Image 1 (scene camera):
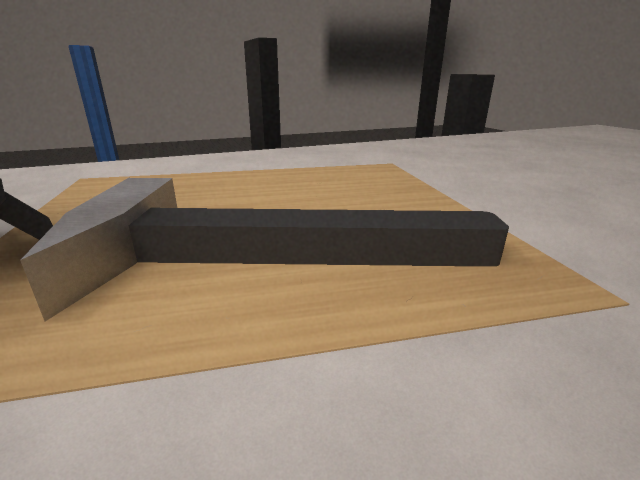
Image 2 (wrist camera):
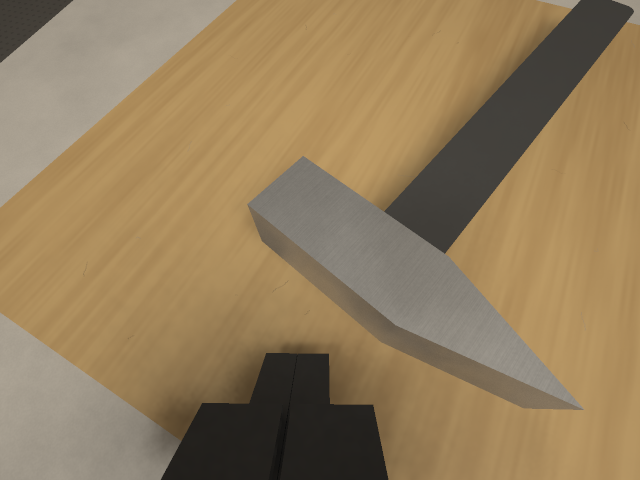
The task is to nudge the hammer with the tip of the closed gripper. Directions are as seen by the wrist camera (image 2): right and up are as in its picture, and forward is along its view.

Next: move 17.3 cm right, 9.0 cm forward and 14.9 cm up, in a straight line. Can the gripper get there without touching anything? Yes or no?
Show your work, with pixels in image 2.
Path of the gripper's tip: (297, 365) to (582, 72)
Height above the table: 1.3 cm to -0.3 cm
After 1.9 cm, a finger hits the hammer at (365, 315).
Answer: No

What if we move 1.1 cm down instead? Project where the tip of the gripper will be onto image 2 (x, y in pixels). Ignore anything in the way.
(297, 395)

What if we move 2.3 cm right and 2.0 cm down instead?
(363, 421)
